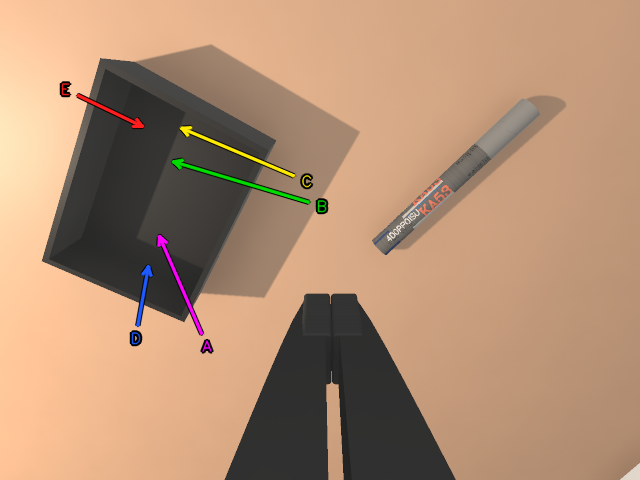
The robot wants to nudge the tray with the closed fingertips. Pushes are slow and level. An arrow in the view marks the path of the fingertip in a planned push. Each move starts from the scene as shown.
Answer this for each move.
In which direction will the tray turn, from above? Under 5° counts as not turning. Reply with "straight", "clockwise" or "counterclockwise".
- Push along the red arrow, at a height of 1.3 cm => clockwise
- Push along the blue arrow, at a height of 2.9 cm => straight
